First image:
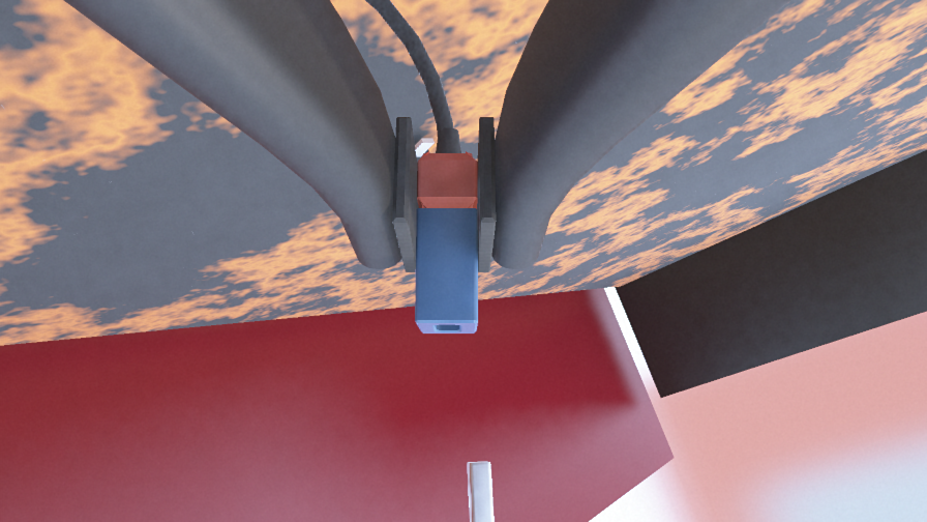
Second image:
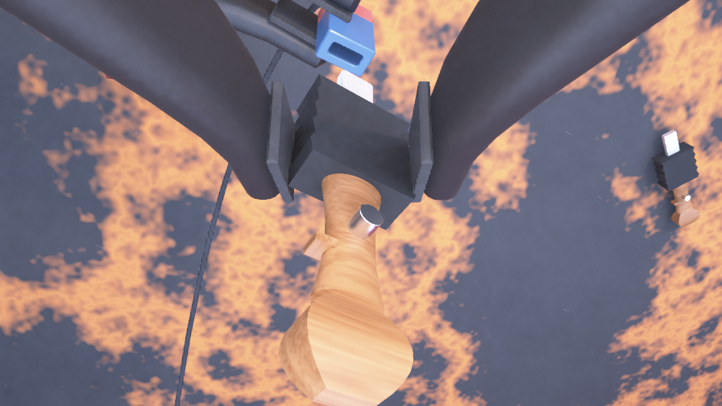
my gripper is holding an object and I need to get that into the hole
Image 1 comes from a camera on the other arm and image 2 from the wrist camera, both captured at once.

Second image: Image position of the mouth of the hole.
[345, 54]

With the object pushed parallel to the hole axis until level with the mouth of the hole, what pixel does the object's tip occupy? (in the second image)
[353, 41]

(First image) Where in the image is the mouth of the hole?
[447, 328]

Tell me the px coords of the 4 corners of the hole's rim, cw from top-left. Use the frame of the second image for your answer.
[333, 41], [363, 56], [357, 67], [327, 52]

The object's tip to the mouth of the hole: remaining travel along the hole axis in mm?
19.9 mm

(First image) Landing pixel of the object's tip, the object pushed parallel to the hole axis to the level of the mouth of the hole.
[477, 328]

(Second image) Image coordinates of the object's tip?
[355, 81]

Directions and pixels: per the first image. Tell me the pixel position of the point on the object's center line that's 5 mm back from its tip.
[480, 497]

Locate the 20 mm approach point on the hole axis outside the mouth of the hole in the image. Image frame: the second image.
[345, 95]

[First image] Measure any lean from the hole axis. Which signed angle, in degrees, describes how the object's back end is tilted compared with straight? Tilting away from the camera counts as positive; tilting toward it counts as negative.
-3.6°

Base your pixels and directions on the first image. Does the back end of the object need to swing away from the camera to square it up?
Yes

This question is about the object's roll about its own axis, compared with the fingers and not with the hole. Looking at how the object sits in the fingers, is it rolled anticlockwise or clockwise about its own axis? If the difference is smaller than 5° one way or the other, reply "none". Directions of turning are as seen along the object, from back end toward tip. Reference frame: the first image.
Clockwise

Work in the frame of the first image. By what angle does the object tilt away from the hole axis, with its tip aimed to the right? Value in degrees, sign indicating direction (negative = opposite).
-2.7

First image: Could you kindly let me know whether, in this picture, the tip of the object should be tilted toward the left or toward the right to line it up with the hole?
The tip should be tilted toward the right.

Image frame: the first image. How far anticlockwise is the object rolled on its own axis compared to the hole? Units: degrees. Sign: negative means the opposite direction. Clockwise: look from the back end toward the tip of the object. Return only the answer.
-2.6

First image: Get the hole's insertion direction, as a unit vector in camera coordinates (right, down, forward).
[0.00, -0.98, 0.21]

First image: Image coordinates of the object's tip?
[478, 462]

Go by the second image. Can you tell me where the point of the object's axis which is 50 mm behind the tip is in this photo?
[350, 222]

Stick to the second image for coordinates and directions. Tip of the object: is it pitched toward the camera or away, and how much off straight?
Away, 4.1°
